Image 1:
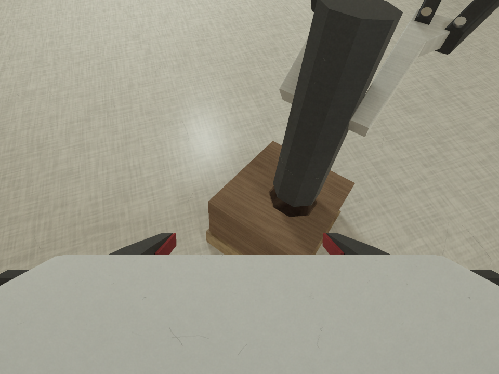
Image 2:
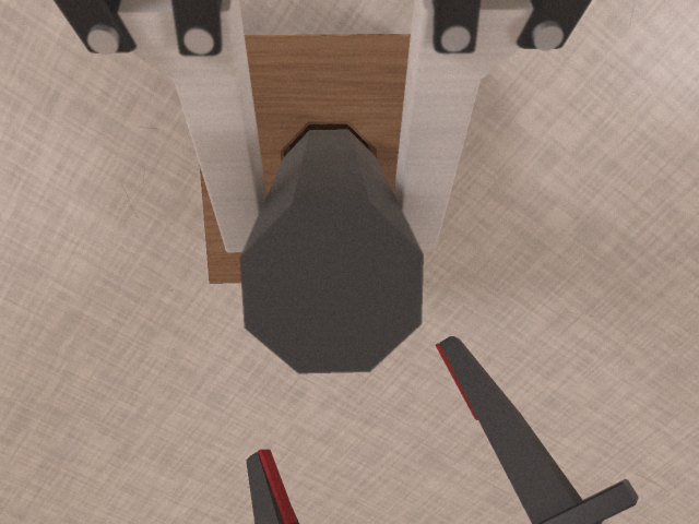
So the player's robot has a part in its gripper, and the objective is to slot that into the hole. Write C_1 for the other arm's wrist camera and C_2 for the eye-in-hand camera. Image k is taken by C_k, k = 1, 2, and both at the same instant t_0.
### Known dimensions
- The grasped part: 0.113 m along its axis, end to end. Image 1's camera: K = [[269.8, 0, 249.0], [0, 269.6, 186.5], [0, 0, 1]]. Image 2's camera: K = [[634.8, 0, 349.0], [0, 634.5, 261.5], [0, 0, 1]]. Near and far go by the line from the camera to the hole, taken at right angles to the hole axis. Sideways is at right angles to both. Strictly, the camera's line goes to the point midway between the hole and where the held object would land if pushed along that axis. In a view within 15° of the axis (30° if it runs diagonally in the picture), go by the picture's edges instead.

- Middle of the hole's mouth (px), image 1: (292, 197)
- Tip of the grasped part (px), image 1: (296, 188)
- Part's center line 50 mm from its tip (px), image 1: (315, 132)
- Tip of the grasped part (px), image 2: (329, 175)
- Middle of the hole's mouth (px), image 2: (329, 170)
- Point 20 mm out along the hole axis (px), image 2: (329, 180)
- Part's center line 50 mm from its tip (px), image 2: (330, 208)
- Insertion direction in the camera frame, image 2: [-0.03, -0.30, 0.95]
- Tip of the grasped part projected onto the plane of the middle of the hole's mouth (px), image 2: (329, 170)
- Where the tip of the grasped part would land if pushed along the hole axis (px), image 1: (292, 197)
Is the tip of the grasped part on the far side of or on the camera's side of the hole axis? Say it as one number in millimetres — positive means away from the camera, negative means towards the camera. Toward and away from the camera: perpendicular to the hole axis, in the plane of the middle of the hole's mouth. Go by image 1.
-0.2
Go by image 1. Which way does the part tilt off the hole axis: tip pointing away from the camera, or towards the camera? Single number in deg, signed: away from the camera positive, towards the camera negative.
0
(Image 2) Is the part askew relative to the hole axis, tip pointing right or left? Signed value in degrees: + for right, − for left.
0
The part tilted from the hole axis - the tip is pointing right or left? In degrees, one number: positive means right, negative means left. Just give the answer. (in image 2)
0
